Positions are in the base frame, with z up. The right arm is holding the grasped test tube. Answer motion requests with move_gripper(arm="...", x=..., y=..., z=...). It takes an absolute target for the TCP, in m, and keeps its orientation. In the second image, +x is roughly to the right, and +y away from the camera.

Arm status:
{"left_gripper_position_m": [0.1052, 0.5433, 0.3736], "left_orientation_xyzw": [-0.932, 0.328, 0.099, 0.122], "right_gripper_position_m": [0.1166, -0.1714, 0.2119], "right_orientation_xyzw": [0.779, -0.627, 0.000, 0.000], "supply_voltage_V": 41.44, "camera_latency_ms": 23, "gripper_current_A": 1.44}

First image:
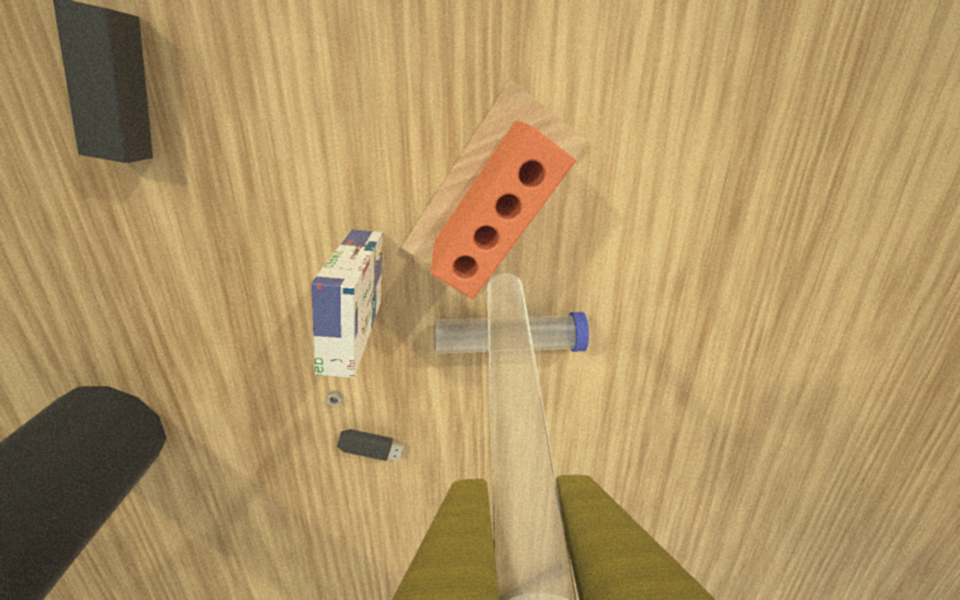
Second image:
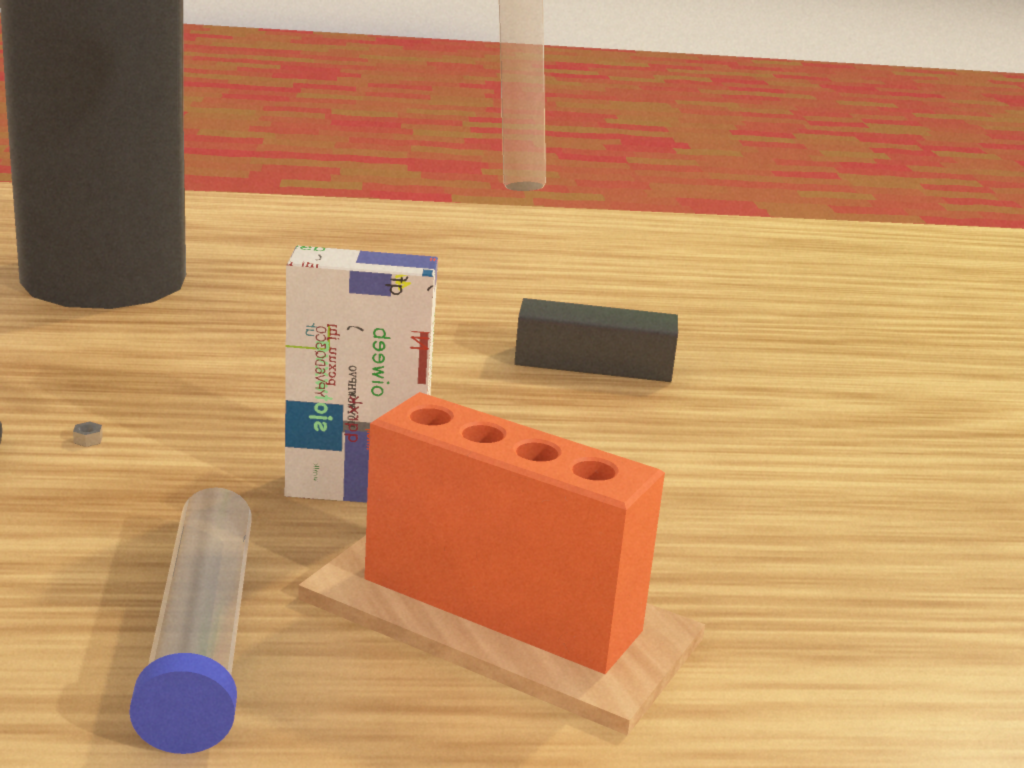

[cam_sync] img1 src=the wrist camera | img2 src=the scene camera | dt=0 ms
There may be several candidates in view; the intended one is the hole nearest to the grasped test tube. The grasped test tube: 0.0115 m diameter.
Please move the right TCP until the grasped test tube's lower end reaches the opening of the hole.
move_gripper(arm="right", x=0.1103, y=-0.1721, z=0.1360)
